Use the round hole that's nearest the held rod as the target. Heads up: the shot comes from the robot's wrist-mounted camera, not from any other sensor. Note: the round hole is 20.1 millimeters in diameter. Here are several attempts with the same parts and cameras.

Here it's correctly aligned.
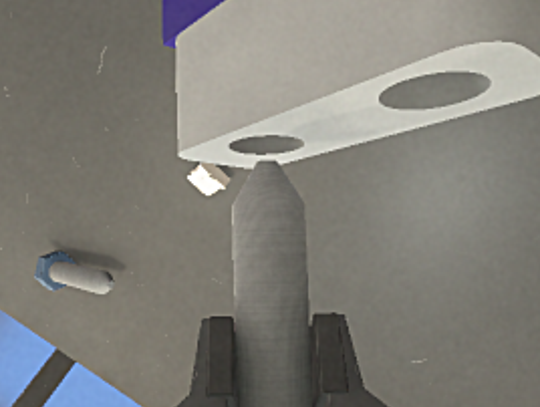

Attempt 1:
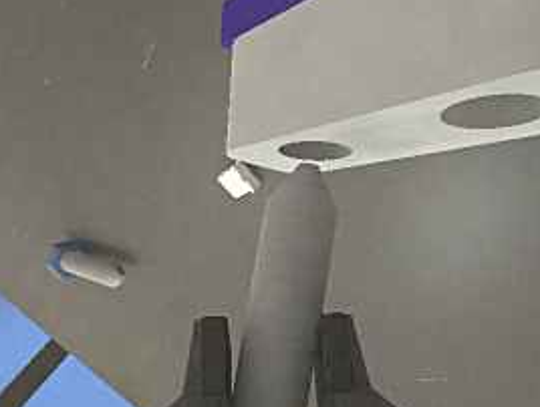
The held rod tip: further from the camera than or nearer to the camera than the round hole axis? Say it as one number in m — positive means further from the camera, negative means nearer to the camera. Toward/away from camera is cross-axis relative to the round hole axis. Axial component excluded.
-0.0016
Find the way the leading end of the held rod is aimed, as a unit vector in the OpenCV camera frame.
[0.17, -0.98, 0.11]

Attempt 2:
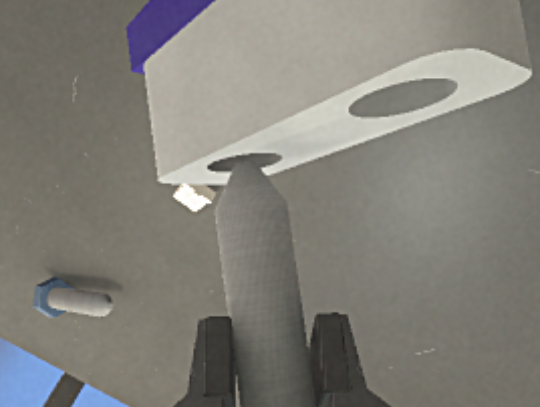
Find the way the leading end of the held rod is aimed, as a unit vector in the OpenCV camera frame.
[-0.14, -0.99, 0.07]

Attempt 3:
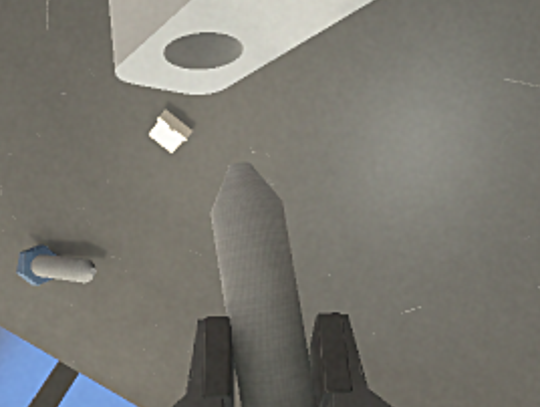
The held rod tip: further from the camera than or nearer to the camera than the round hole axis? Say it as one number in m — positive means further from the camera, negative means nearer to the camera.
0.0077
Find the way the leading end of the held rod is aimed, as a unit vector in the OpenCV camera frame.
[-0.16, -0.98, 0.07]

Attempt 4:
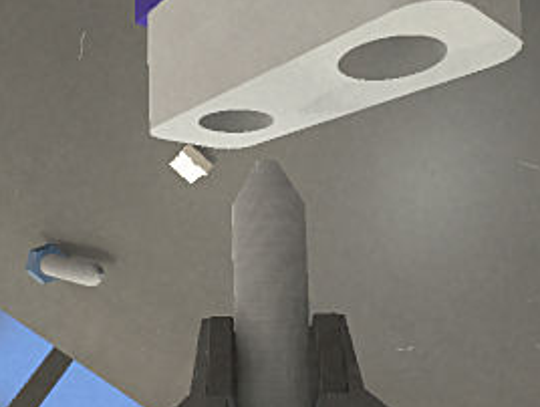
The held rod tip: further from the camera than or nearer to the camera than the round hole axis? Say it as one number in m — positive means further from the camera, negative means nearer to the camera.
0.0004
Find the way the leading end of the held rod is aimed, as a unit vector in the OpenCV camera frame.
[-0.03, -1.00, 0.06]

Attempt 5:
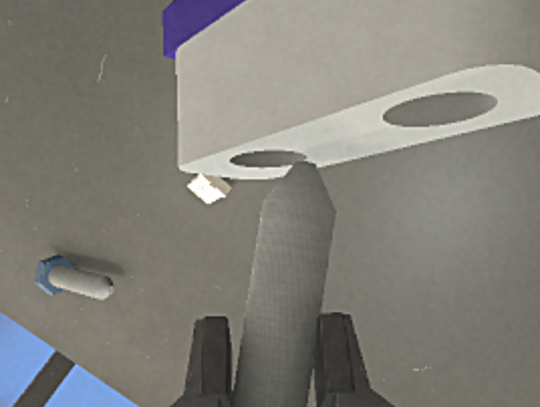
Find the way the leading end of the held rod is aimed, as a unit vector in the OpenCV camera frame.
[0.16, -0.99, 0.06]

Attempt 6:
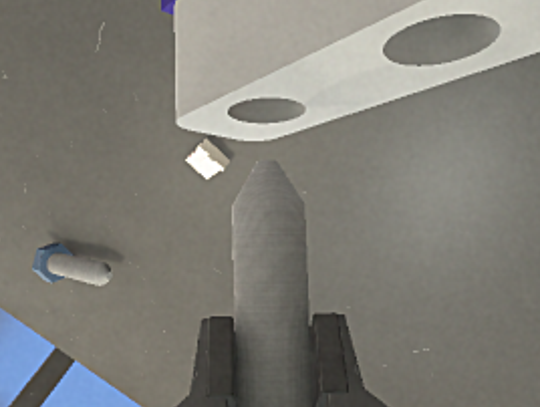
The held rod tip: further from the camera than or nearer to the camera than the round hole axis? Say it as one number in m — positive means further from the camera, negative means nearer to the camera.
0.0041
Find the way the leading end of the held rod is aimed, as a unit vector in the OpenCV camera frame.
[-0.03, -1.00, 0.06]

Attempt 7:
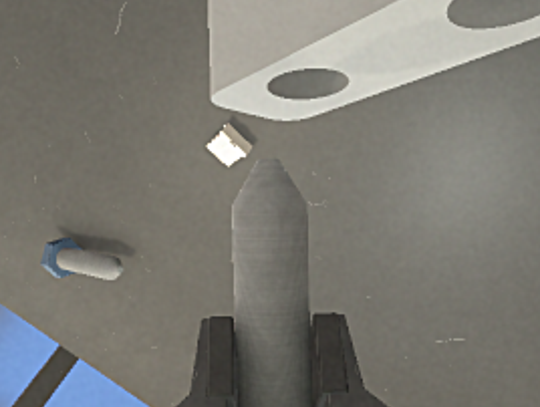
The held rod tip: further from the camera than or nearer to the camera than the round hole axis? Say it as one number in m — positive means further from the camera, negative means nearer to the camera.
0.0033
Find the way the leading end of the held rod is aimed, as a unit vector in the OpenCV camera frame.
[-0.03, -1.00, -0.06]
